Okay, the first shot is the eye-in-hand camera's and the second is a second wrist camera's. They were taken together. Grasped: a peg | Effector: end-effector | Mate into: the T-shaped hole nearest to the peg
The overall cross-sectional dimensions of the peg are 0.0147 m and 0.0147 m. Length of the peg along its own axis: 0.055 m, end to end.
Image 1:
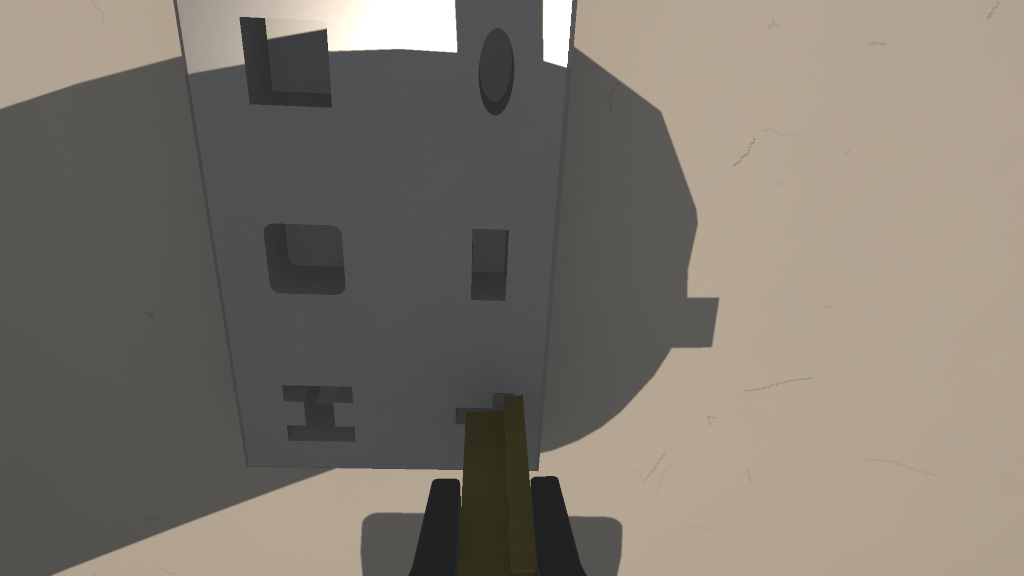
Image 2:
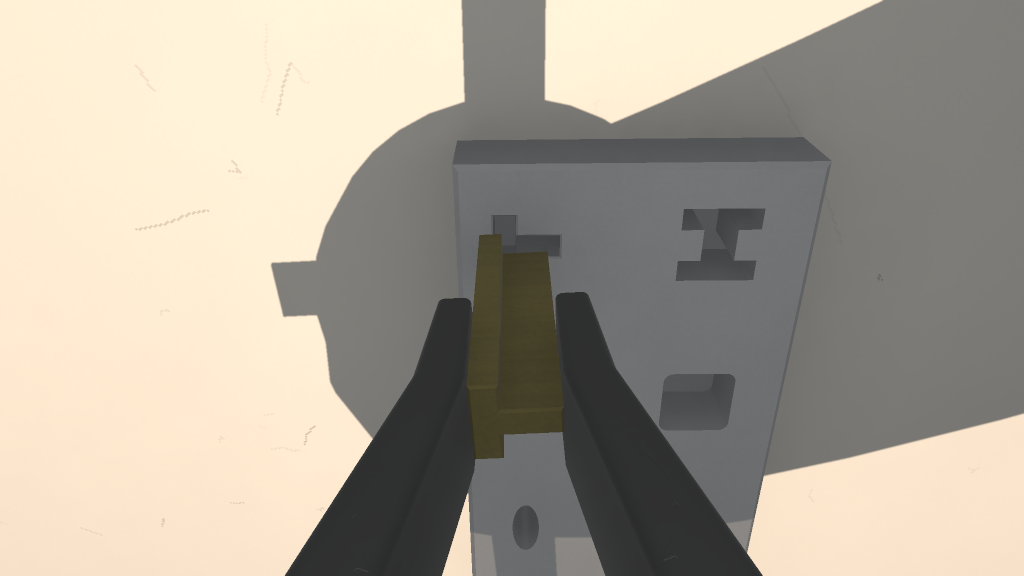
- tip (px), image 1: (494, 418)
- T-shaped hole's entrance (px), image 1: (483, 417)
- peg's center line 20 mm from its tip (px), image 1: (495, 470)
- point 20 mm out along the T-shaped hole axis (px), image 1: (483, 468)
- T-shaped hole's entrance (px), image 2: (526, 247)
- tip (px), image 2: (514, 262)
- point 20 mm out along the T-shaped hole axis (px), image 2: (528, 290)
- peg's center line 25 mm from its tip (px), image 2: (515, 321)
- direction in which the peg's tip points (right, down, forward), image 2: [0.00, -0.49, 0.87]
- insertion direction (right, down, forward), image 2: [0.00, -0.49, 0.87]
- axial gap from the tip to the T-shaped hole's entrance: 3.2 mm
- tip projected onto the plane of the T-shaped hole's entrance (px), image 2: (514, 256)
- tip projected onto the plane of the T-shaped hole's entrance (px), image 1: (494, 410)
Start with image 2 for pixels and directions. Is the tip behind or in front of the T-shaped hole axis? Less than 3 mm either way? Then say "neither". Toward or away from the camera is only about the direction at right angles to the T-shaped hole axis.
neither
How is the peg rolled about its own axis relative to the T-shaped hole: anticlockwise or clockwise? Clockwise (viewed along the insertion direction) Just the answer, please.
anticlockwise
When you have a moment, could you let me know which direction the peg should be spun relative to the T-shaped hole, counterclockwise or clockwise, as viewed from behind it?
Clockwise
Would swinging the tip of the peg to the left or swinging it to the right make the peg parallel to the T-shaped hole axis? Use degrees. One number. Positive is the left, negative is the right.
0
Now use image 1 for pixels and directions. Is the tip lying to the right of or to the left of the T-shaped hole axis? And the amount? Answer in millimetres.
2.8 mm right
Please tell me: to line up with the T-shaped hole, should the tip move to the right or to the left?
left
